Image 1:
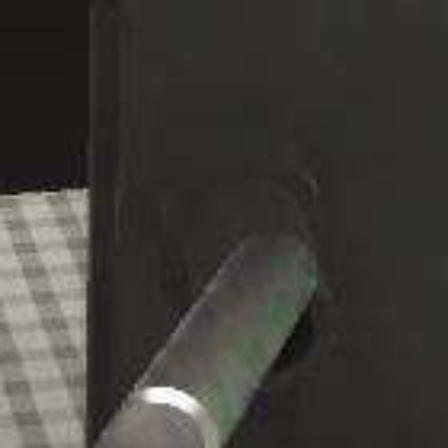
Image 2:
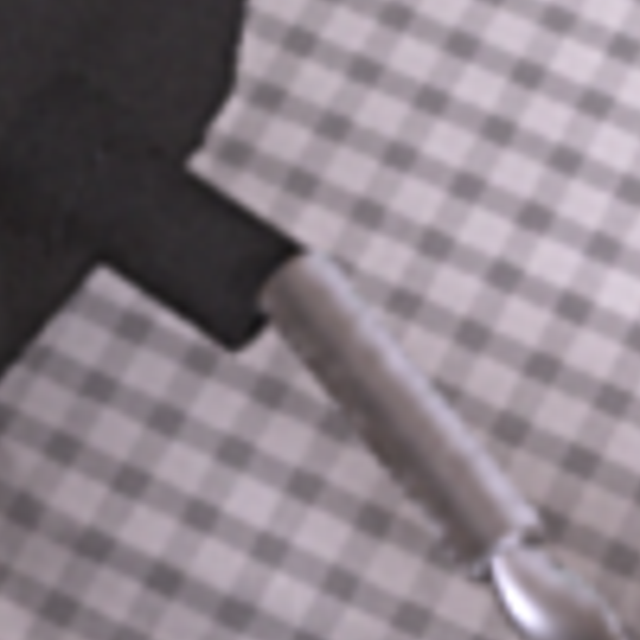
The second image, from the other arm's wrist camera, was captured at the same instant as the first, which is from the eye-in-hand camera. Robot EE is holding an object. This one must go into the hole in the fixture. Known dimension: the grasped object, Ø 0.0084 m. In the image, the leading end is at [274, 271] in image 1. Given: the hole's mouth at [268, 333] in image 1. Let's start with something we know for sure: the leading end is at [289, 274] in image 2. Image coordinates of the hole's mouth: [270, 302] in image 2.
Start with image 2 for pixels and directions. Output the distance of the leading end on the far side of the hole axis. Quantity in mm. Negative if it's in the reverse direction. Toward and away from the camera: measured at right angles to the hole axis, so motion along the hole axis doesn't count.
-6.7
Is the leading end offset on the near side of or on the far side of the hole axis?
Near side
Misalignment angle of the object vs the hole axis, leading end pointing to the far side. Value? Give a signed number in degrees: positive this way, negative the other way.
14
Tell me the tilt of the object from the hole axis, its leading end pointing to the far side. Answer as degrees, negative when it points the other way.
14
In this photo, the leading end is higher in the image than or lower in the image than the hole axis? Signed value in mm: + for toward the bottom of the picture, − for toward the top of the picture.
-3.2
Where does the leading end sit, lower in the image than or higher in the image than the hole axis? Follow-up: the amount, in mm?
Higher, 3.2 mm
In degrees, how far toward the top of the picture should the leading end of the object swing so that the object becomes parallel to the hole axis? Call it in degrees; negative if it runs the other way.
-16
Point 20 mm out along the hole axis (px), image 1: [294, 447]
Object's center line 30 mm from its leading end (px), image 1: [185, 406]
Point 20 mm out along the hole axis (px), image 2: [436, 414]
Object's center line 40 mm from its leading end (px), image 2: [536, 590]
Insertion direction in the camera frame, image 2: [-0.78, -0.57, 0.24]
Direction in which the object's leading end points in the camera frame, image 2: [-0.51, -0.76, 0.40]
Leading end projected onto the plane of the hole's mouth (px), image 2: [277, 267]
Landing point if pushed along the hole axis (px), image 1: [273, 264]
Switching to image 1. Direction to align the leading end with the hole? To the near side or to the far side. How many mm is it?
Far side, 7.1 mm
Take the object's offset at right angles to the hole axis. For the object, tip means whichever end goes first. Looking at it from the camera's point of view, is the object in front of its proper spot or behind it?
front
